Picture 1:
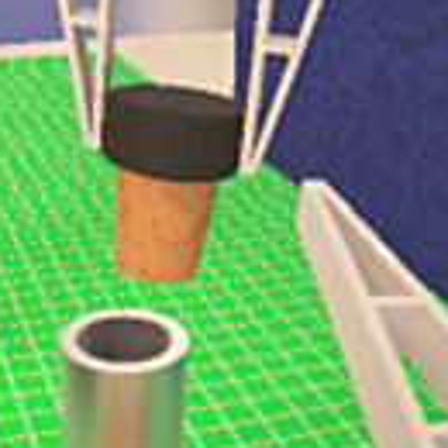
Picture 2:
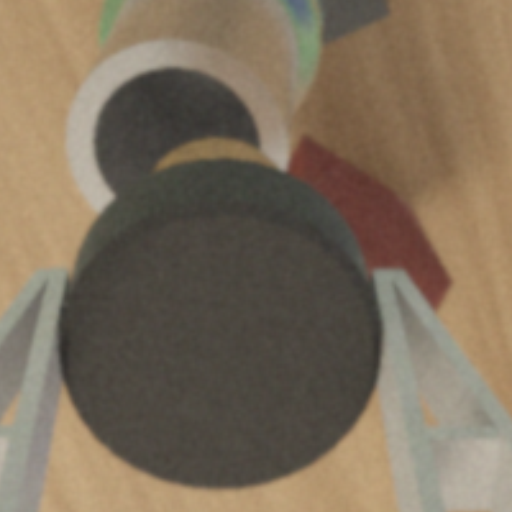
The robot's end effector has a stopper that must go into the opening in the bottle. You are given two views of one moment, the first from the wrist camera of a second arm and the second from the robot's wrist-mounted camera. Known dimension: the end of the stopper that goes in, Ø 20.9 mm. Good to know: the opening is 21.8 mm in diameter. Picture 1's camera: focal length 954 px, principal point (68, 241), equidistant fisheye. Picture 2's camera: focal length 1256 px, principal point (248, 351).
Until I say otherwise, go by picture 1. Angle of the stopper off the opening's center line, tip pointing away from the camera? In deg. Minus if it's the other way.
-3.0
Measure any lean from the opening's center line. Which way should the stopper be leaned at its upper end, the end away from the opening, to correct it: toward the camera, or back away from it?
Toward the camera
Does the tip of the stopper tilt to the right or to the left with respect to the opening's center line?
Left
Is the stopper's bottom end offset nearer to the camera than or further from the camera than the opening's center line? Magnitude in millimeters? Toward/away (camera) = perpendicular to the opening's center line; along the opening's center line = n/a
1.6 mm nearer
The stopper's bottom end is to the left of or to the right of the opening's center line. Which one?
Right
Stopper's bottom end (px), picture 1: (156, 266)
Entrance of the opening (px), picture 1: (124, 338)
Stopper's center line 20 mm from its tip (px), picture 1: (168, 177)
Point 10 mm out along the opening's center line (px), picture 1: (124, 299)
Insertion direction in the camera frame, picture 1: [0.02, 0.92, 0.40]
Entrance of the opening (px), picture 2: (176, 149)
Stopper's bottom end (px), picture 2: (217, 213)
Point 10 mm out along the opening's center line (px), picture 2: (167, 180)
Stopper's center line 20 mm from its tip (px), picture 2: (219, 283)
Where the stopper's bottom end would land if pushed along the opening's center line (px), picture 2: (230, 150)
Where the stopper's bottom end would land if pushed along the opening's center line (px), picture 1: (154, 342)
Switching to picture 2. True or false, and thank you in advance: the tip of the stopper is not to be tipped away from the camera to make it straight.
True
